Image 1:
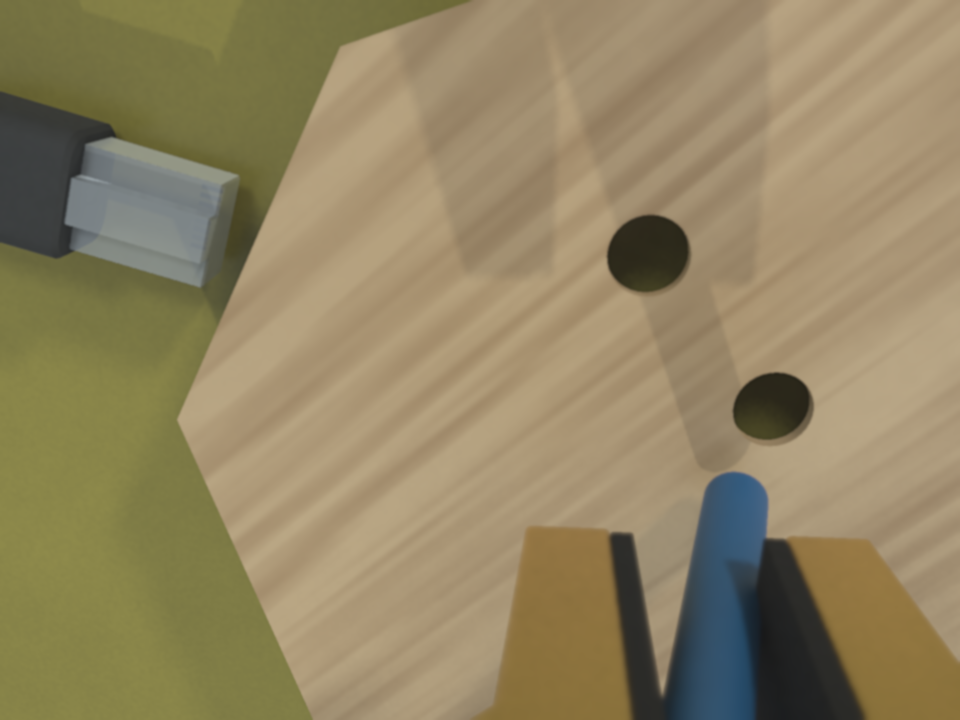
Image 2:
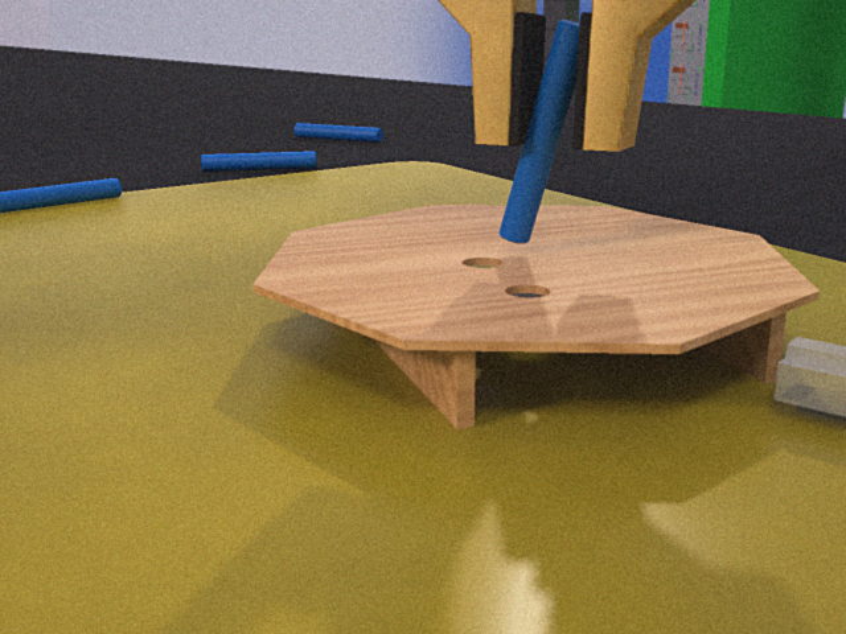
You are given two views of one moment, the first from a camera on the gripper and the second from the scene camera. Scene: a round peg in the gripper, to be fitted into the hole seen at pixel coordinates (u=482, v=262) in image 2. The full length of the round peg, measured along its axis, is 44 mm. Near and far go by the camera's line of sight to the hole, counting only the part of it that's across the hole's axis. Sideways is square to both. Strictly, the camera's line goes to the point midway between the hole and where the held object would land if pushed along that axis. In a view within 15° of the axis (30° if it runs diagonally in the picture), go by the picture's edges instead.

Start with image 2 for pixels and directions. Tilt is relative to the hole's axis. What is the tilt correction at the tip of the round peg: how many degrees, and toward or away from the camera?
4.4° toward the camera
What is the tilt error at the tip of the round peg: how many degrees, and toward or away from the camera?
4.4° away from the camera
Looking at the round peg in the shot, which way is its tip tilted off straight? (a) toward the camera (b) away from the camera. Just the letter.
b
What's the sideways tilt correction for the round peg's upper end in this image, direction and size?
Left, 13.9°
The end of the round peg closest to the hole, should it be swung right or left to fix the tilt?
It should be swung right.
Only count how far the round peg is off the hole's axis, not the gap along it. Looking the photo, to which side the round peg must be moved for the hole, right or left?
Left
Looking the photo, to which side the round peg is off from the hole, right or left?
Right
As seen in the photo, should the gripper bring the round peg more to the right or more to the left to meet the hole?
It should bring it more to the left.
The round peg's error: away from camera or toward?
Away from the camera.
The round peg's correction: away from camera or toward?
Toward the camera.
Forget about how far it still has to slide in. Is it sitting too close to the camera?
No
